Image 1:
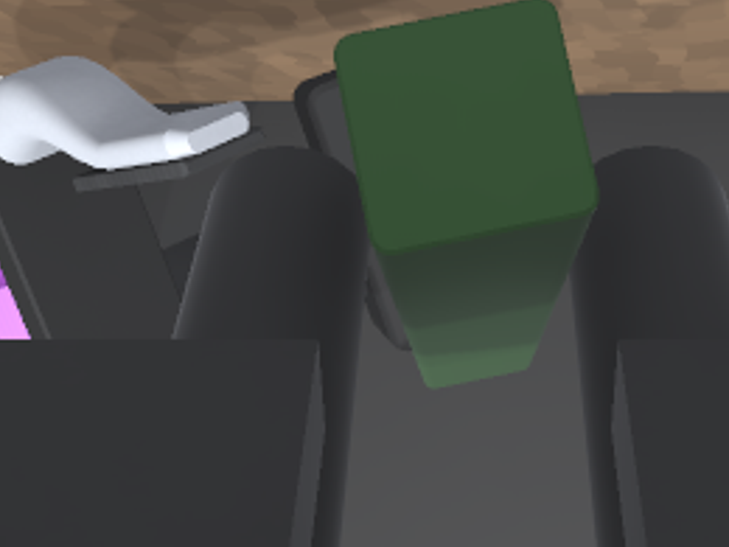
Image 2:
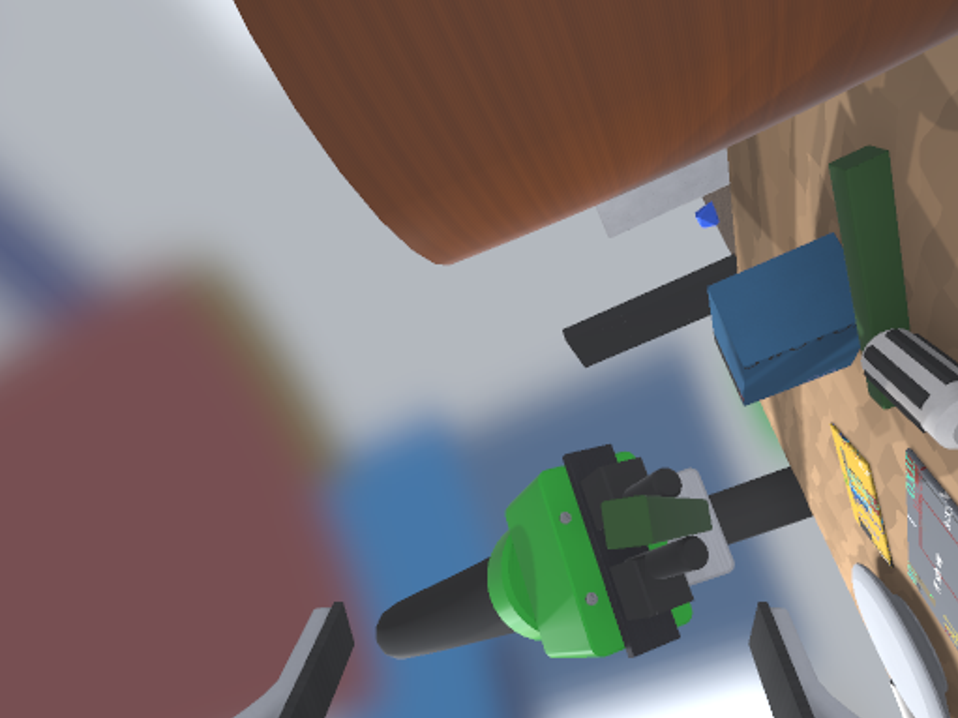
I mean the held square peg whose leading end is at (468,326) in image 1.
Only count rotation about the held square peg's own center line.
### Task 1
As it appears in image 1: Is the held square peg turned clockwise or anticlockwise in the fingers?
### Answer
Anticlockwise

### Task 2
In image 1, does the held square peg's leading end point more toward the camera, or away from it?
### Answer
Away

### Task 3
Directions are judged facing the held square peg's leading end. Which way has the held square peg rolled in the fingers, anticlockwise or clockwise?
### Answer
Clockwise

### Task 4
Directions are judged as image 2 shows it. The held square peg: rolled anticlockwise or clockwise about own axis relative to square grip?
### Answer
Clockwise

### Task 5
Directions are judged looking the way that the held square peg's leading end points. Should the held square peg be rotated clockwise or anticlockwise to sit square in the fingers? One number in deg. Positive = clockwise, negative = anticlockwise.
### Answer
12
